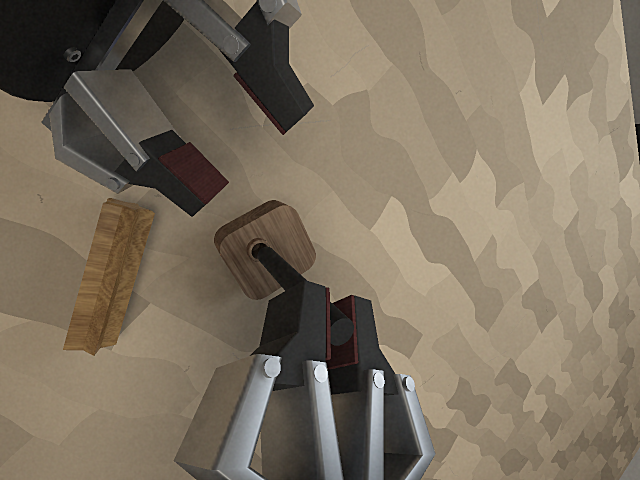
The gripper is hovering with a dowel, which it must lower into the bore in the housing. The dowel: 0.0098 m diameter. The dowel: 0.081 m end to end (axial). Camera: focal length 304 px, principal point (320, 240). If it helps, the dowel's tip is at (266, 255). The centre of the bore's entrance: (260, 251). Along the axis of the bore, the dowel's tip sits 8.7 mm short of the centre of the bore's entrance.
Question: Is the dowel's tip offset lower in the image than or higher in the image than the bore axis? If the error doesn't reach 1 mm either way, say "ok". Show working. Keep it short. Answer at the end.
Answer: Tip at (266, 255), bore at (260, 251)
Gap along the axis ≈ 8.7 mm
Pushed straight in, it lands at (261, 250)
Its miss has a component of 0.4 px toward the top of the picture
Scale that way ≈ 1.65 px/mm
Offset = 0.4 / 1.65 = 0.2 mm
Final answer: ok

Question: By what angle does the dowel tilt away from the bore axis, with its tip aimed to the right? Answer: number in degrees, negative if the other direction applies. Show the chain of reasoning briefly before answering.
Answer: Tip at (266, 255)
50 mm back along its center line: (302, 292)
If it were straight, that would be at (302, 292)
The difference has a component of 0.0 px to the left
At about 2.29 px/mm, that's 0.0 / 2.29 = 0.0 mm
Its back end leans asin(0.0 / 50) = 0° that way
Final answer: 0
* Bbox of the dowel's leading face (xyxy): [257, 246, 274, 263]
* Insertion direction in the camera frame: [-0.45, -0.26, 0.85]
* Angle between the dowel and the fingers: 48 degrees
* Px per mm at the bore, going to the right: 1.7
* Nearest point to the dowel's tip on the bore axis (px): (264, 255)
